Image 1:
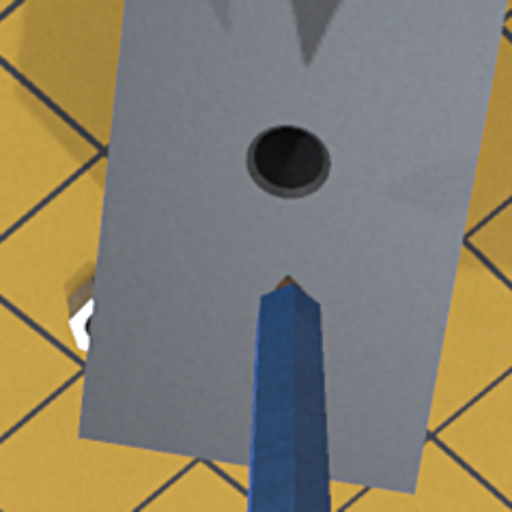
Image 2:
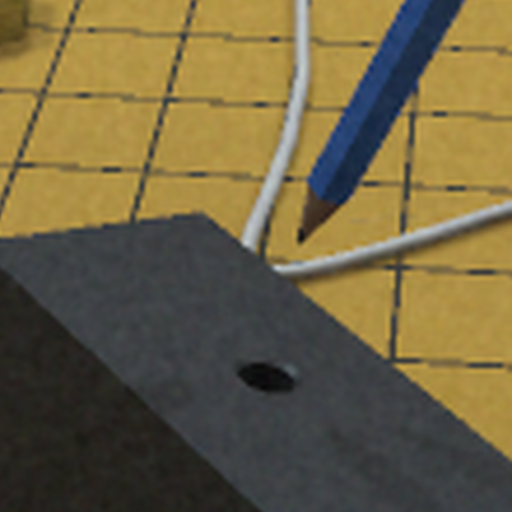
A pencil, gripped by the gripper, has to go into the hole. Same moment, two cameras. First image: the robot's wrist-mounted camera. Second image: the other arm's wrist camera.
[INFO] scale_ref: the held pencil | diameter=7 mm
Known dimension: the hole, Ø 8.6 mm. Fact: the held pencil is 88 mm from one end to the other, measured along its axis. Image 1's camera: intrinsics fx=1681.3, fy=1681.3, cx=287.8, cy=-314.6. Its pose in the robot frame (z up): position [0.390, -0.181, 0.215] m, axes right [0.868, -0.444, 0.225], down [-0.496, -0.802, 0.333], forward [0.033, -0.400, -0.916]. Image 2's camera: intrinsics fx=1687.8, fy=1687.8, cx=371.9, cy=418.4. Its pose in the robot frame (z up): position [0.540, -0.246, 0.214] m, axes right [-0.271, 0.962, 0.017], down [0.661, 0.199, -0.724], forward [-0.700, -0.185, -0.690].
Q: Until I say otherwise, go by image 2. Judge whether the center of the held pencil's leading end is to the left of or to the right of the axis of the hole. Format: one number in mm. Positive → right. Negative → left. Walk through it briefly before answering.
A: Leading end at (298, 242), hole at (268, 374)
Gap along the axis ≈ 22.6 mm
Pushed straight in, it lands at (262, 379)
Its miss has a component of 4.4 px left
Scale that way ≈ 6.92 px/mm
Offset = 4.4 / 6.92 = 0.6 mm
=> -0.6

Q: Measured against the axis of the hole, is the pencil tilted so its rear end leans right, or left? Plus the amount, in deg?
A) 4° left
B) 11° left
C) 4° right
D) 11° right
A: D

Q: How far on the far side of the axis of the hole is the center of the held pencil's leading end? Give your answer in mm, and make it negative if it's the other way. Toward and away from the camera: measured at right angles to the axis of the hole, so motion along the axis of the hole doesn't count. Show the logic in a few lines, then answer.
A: Image 2: leading end at (298, 242), hole at (268, 374)
Image 1: leading end at (288, 278), hole at (288, 162)
Let g be the gap along the axis, d the offset away from image 2's camera, and s the offset to the right in image 2
s ≈ -0.6 mm
In image 2 it looks 18.6 mm out along the axis: 0.86 g + 0.5 d = 18.6
In image 1 it looks 1.9 mm across the axis (right is positive): -0.72 d - 0.7 s = 1.9
Solving: g = 22.8 mm, d = -2.1 mm
=> -2.1

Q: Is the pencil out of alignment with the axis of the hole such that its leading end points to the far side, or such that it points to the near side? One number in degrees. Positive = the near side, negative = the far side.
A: -15
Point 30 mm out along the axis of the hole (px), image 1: (263, 329)
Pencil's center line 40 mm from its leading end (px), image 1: (288, 448)
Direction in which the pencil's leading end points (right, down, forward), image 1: [0.00, 0.00, 1.00]
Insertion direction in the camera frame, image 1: [0.09, -0.30, 0.95]
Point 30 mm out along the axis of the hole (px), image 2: (317, 190)
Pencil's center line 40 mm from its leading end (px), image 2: (424, 20)
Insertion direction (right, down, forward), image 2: [-0.26, 0.82, 0.51]
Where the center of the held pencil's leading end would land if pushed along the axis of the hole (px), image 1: (304, 158)

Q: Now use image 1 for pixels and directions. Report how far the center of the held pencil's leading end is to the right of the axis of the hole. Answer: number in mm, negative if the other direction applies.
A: 1.9
